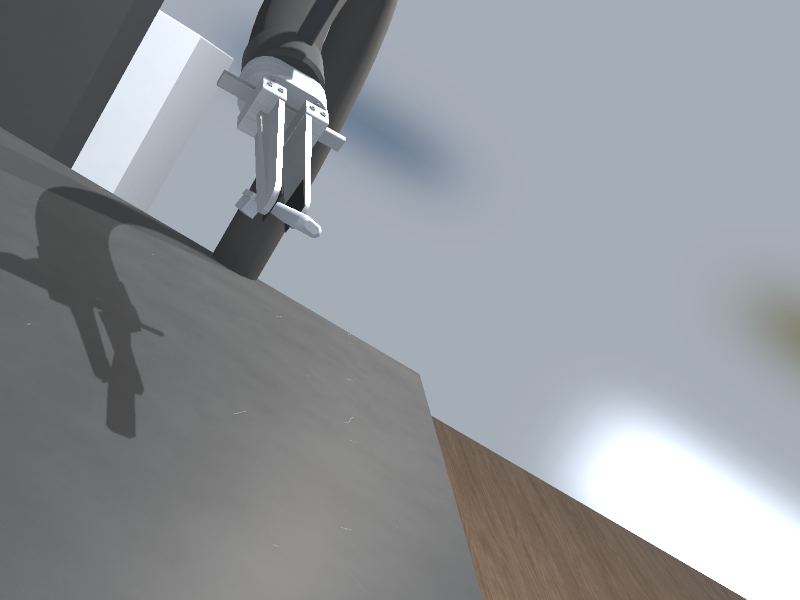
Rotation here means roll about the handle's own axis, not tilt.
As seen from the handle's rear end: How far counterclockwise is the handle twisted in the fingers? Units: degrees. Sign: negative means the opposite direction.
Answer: 14
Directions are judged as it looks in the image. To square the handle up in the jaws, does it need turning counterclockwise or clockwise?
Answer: Counterclockwise
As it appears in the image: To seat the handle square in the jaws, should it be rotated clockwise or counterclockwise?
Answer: Counterclockwise
